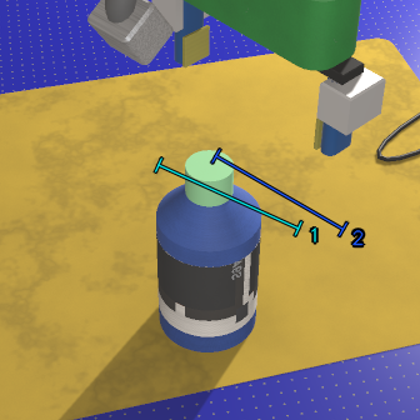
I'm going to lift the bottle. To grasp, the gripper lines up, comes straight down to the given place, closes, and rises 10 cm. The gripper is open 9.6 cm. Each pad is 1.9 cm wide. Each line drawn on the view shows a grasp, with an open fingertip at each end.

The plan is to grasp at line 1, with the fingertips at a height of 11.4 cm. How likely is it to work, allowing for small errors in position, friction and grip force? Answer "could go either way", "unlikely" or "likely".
likely
